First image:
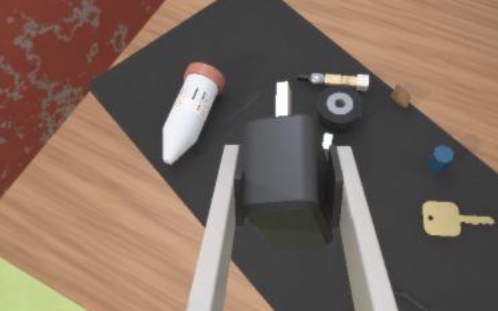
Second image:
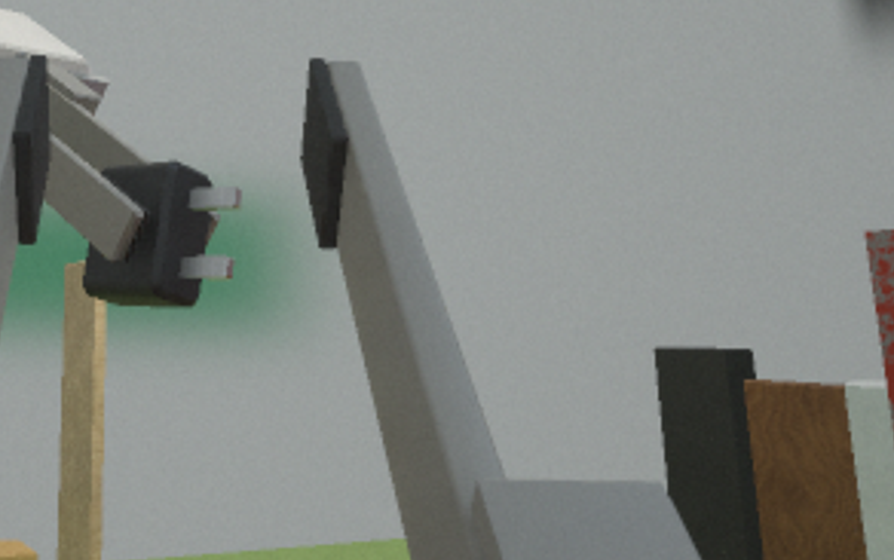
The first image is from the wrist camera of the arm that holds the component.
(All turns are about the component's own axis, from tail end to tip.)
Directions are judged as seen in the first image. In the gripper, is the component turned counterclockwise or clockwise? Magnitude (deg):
Counterclockwise, 13°
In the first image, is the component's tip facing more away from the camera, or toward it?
Away
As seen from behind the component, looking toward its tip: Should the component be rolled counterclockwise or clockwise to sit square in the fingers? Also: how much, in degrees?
Clockwise, 13°
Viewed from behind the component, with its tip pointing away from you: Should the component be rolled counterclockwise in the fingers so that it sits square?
No
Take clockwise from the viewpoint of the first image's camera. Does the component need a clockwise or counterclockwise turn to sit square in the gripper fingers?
Clockwise
